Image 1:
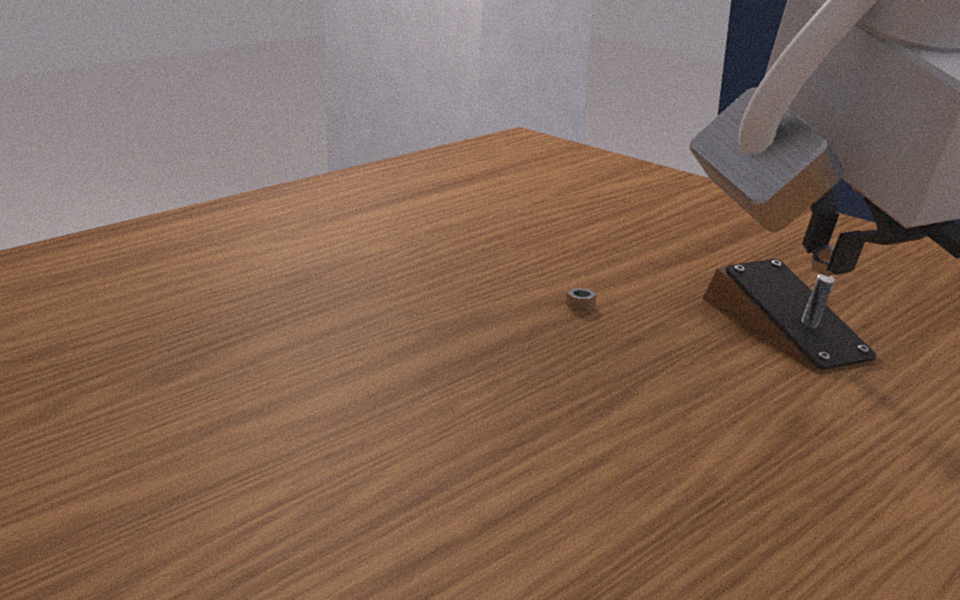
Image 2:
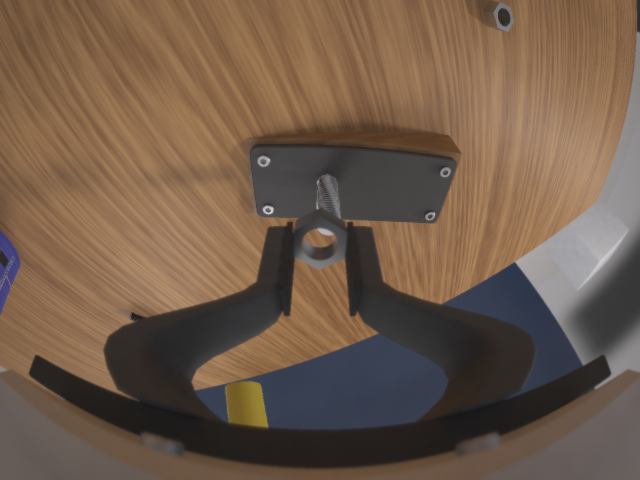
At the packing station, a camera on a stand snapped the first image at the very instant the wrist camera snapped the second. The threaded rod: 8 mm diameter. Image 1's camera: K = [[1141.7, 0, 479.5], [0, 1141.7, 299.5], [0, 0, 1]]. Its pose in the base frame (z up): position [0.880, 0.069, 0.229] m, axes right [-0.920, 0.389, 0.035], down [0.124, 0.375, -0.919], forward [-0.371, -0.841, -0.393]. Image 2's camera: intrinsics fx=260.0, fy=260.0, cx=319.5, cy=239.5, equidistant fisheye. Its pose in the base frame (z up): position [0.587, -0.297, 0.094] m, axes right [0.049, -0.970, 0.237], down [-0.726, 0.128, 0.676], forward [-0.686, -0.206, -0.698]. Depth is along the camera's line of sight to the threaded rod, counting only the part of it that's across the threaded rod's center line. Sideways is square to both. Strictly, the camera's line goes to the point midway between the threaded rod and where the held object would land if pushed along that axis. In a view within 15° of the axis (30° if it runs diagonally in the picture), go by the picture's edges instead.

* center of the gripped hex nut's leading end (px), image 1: [826, 266]
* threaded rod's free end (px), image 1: [826, 277]
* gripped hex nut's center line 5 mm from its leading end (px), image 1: [827, 258]
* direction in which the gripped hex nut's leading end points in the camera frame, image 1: [0.11, 0.73, 0.68]
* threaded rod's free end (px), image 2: [328, 226]
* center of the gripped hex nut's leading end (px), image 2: [320, 232]
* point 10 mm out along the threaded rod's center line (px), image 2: [329, 249]
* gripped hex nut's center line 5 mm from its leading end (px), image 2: [320, 241]
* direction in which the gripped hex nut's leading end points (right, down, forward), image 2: [0.01, -0.47, 0.88]
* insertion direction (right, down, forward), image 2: [0.00, -0.69, 0.73]
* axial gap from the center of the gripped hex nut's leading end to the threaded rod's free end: 9.3 mm
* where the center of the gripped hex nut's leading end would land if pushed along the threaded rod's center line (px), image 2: [320, 211]
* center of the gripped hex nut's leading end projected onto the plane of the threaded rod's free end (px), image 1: [820, 283]
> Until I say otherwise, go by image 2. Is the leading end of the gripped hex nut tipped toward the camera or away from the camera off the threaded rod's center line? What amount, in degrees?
away, 16°
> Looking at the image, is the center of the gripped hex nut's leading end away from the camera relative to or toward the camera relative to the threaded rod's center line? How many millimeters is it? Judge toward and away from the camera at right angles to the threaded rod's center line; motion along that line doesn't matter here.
toward, 5.9 mm
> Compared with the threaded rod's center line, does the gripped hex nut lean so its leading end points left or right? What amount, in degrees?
0°
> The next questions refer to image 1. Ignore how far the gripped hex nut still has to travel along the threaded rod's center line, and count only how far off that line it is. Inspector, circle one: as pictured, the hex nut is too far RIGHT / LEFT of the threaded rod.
Left
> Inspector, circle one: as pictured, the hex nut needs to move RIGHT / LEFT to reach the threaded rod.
Right
